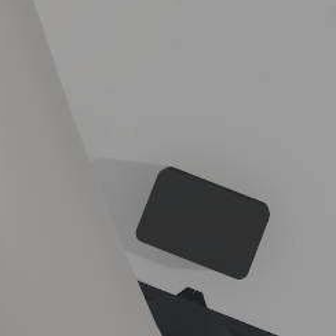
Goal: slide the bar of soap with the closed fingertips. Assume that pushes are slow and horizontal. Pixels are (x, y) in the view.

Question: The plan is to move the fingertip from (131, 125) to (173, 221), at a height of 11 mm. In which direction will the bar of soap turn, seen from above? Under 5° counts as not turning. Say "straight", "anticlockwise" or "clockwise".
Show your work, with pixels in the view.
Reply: In the view, it goes mostly down.
The center of mass is at (203, 221).
The push's line passes left of the center of mass.
Pushing down, left of the center of mass, turns it counterclockwise.
Answer: anticlockwise
